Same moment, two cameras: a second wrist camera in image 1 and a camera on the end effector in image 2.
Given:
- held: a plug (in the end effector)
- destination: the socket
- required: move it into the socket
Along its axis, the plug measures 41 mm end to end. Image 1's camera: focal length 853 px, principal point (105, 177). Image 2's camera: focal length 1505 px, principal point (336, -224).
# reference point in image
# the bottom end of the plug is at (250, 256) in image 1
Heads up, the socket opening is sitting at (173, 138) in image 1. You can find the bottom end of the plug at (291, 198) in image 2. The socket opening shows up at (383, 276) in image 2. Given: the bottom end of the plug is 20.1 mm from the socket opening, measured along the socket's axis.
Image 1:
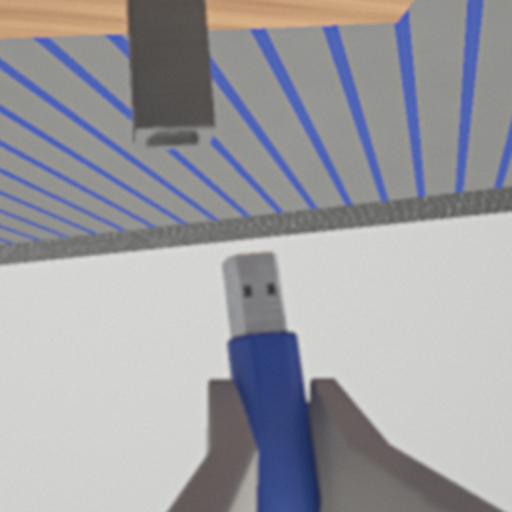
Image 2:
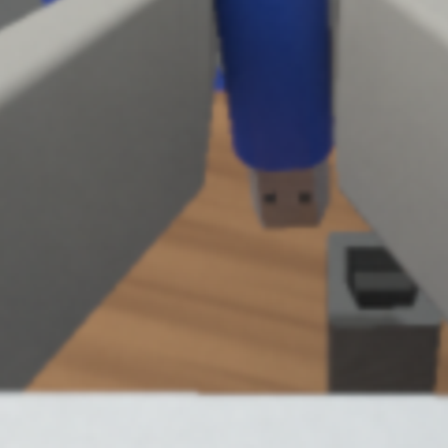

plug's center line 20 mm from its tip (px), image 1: (268, 390)
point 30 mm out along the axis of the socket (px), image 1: (185, 326)
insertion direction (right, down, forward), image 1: [-0.04, -0.97, 0.25]
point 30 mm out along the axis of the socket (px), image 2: (392, 113)
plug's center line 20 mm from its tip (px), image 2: (279, 78)
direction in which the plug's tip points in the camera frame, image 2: [0.04, 0.75, 0.66]
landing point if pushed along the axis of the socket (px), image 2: (293, 302)
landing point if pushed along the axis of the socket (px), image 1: (239, 130)

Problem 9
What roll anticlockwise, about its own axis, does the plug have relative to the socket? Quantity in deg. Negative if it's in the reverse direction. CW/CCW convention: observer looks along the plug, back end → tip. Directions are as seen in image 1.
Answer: -1

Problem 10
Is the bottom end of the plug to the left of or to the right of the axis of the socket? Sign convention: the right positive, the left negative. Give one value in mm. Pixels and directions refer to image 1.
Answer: +10.6

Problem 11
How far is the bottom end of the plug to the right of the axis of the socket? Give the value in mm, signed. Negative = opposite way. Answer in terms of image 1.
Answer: +10.6

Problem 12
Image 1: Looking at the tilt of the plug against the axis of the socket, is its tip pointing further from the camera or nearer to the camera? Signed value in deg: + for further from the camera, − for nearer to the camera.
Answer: 0

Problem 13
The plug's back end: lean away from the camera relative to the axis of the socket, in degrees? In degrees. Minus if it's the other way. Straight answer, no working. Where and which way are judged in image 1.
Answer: 0

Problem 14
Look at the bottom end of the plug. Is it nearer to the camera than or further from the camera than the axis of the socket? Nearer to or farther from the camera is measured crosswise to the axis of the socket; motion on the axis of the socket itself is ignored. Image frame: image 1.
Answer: nearer

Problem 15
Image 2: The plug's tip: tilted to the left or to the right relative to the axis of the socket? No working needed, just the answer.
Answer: right

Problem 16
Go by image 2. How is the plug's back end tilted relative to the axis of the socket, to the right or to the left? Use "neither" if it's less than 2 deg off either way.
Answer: left
